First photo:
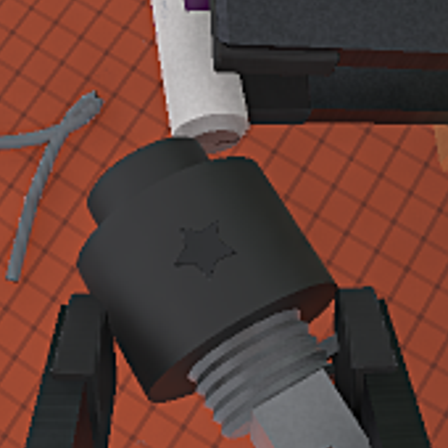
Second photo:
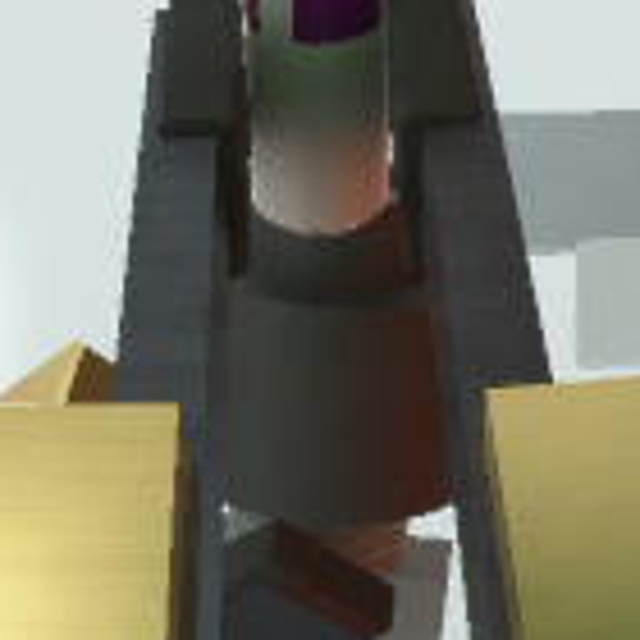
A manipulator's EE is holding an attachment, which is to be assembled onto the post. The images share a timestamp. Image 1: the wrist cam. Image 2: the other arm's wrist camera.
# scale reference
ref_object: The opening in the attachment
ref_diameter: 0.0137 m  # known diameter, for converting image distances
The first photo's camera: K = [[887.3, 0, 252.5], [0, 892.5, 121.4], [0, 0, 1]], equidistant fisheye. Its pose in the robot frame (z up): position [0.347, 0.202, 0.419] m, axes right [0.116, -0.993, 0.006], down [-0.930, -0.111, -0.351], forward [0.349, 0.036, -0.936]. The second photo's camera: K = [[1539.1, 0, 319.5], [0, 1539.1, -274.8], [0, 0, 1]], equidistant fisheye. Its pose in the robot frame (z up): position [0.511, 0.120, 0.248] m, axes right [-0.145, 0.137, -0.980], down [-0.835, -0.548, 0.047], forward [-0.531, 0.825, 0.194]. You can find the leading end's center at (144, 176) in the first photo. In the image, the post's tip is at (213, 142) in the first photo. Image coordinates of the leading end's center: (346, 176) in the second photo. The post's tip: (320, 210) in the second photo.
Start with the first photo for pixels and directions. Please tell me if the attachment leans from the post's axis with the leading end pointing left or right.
Left
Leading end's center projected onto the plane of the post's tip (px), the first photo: (141, 156)
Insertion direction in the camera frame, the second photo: [-0.02, -0.96, -0.28]
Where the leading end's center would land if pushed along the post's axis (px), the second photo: (345, 145)
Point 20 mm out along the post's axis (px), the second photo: (324, 364)
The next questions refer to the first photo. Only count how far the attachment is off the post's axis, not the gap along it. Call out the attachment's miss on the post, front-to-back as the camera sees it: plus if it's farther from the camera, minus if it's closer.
+0.7 mm
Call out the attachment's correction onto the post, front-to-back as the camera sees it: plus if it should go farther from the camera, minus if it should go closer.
-0.7 mm
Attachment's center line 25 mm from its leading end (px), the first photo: (218, 302)
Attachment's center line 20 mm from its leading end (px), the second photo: (332, 351)
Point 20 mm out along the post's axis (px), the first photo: (233, 255)
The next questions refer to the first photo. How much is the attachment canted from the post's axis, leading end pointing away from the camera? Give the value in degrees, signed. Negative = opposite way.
+2
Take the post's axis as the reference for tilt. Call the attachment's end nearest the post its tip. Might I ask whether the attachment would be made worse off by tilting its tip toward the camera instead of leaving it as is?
No
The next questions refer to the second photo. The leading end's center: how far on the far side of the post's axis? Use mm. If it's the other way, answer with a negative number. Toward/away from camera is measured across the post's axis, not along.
+12.0
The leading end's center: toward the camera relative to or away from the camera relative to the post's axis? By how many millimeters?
12.0 mm away
